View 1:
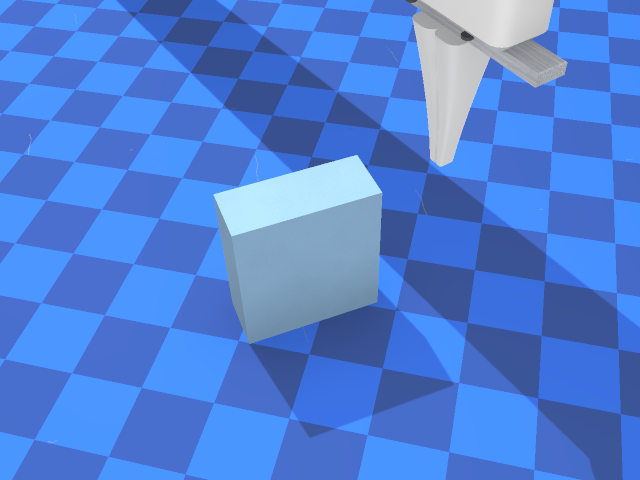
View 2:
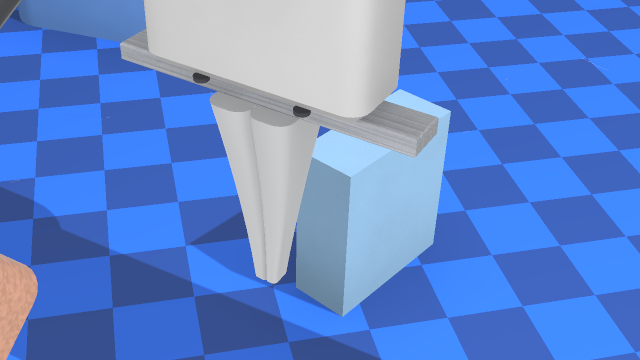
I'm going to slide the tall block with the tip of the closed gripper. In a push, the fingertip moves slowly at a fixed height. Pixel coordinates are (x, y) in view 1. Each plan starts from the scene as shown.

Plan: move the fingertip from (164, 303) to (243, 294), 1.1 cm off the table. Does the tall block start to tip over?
No

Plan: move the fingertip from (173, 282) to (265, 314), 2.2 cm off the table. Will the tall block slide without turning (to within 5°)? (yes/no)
no

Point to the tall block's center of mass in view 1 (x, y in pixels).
(301, 252)
